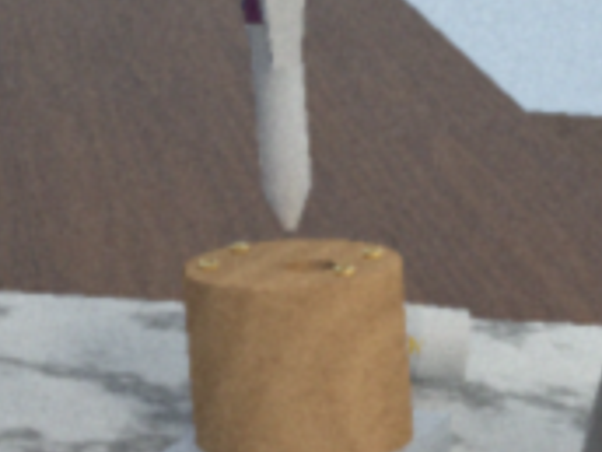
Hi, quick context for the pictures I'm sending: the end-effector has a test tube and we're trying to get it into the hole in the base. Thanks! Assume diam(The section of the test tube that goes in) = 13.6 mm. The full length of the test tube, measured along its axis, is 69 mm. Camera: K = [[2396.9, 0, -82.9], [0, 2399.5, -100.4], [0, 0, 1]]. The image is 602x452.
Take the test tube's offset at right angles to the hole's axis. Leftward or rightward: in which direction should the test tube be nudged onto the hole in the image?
Rightward
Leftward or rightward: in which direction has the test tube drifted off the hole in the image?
Leftward
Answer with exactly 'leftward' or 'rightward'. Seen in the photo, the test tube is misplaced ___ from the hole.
leftward
